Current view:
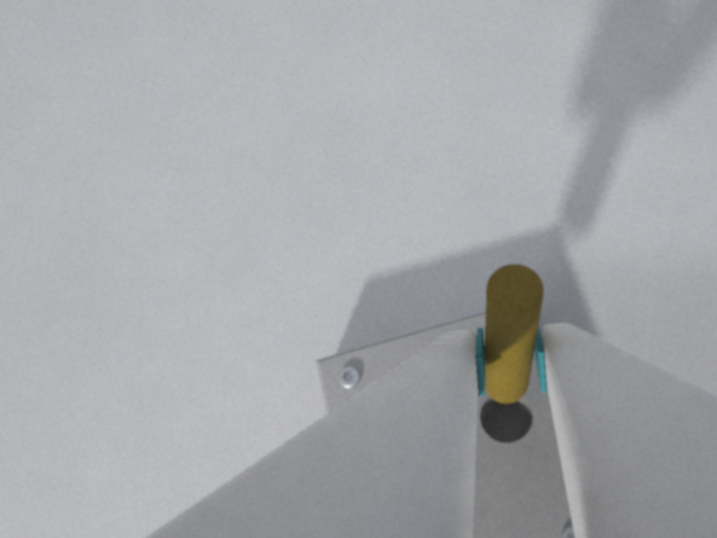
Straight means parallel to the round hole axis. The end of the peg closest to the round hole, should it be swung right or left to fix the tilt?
It should be swung right.
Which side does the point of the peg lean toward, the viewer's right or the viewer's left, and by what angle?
The viewer's left, 2°
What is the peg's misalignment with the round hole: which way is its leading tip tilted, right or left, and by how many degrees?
Left, 2 degrees
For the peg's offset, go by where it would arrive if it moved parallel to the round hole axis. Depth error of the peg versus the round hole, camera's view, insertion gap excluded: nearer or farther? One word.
farther
